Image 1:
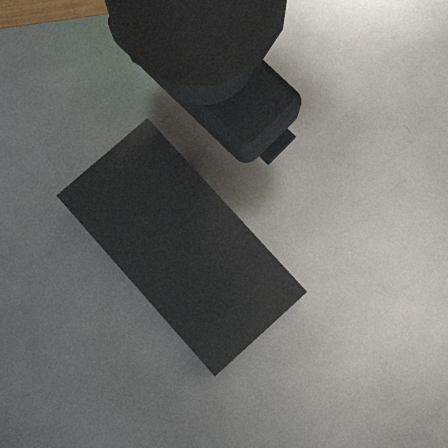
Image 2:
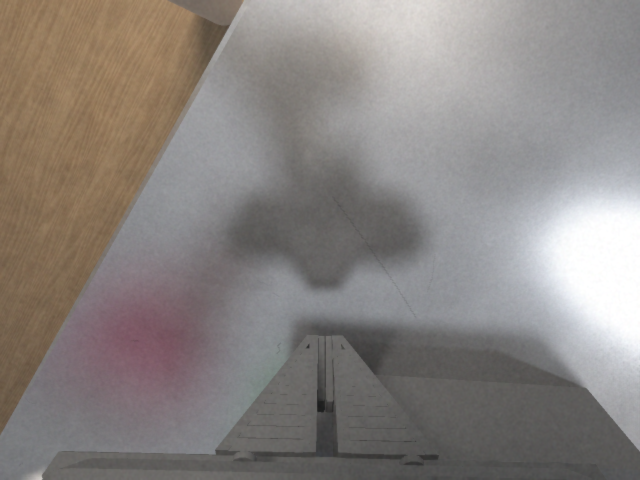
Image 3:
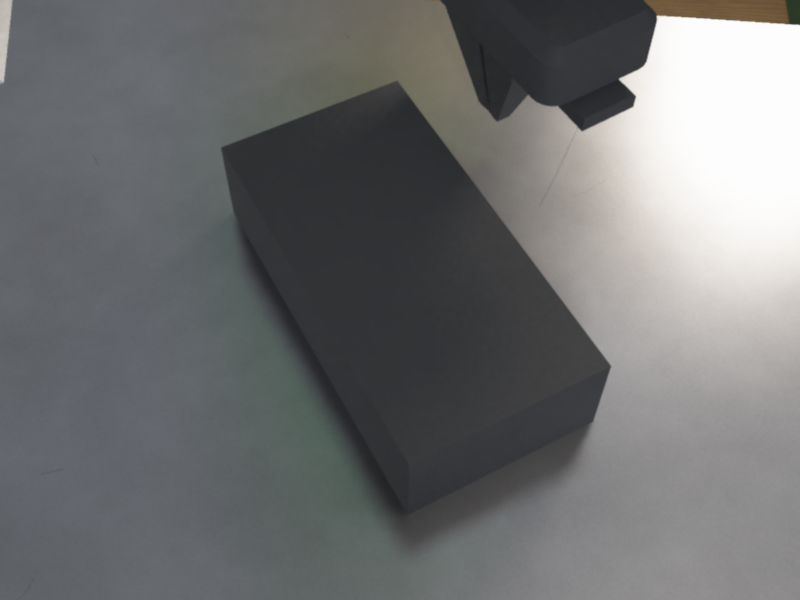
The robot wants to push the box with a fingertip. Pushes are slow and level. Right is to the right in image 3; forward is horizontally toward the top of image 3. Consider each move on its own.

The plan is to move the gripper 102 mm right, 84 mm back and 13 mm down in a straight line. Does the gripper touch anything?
No.

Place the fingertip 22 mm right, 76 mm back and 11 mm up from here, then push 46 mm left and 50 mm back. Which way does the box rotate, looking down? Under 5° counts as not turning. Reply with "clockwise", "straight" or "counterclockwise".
clockwise

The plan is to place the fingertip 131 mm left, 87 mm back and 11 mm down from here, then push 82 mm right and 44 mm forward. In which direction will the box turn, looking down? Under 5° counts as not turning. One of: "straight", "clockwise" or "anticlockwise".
clockwise

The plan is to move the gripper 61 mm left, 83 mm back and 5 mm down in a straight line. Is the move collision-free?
No

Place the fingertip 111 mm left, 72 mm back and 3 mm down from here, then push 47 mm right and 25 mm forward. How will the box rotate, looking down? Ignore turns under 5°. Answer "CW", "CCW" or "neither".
CW

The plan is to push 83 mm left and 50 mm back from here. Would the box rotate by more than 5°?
Yes

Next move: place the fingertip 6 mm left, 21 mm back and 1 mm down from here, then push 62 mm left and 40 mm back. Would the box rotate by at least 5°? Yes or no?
Yes

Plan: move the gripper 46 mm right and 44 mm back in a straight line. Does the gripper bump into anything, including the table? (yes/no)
no

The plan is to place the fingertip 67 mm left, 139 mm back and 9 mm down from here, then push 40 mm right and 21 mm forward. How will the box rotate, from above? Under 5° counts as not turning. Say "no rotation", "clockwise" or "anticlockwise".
anticlockwise

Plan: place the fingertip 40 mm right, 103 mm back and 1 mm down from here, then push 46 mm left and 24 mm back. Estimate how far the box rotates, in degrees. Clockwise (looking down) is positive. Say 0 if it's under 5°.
22

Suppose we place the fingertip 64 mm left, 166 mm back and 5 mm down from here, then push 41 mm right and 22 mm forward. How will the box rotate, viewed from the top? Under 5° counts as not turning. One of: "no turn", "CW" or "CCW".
CCW

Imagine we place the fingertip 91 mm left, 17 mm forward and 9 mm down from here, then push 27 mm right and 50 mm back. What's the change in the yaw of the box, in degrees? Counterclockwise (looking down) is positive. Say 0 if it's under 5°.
0
